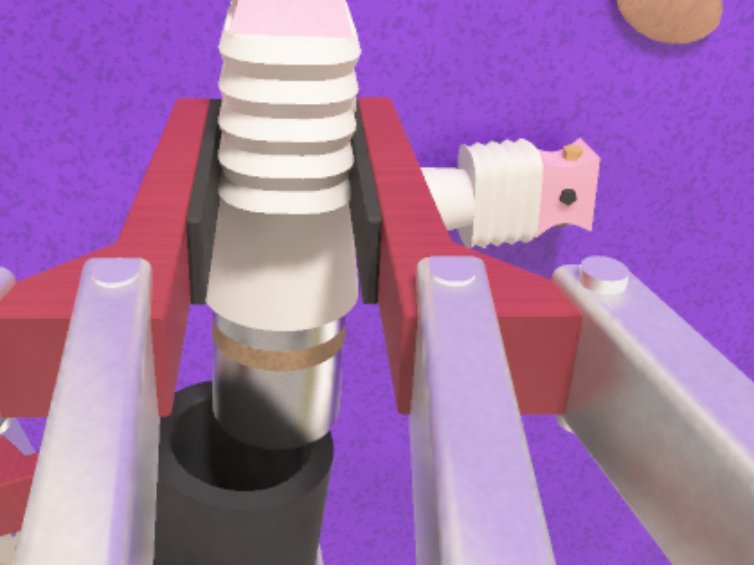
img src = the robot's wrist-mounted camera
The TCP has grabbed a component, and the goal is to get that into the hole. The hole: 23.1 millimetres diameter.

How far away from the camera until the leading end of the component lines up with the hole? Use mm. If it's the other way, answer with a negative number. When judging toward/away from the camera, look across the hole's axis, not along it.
-5
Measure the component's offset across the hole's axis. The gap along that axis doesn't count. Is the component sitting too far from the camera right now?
Yes
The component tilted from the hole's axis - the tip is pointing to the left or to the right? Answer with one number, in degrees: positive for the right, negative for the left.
5
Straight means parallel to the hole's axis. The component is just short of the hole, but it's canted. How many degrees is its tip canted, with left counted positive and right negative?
-5°
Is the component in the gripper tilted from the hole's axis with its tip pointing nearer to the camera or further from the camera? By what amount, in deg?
0°
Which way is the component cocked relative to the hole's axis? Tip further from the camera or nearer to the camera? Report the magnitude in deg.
0°
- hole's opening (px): (240, 437)
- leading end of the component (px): (276, 408)
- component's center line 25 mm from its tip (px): (280, 280)
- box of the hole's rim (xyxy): [170, 393, 308, 488]
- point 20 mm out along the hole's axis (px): (252, 335)
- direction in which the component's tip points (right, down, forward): [-0.04, 0.93, 0.36]
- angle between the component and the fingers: 94°
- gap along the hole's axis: 3 mm
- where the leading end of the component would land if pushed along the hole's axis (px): (274, 420)
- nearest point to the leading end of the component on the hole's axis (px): (241, 424)
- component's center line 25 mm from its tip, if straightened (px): (293, 281)
